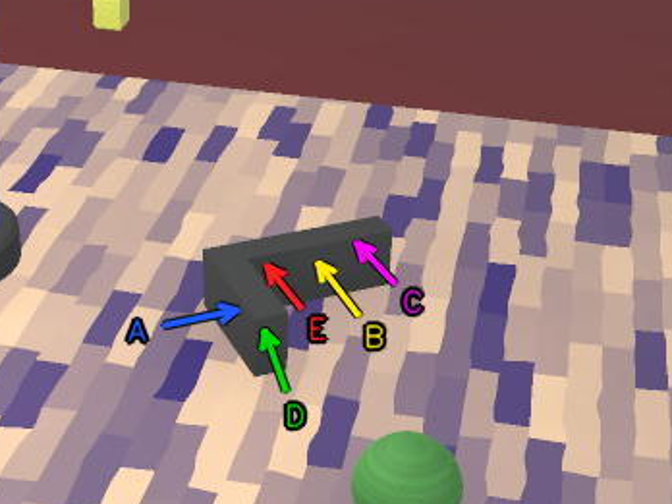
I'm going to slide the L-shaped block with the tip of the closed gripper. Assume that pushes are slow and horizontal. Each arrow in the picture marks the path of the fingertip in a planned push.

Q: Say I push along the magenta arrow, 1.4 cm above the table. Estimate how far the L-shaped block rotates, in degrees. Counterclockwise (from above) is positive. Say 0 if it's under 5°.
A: 24
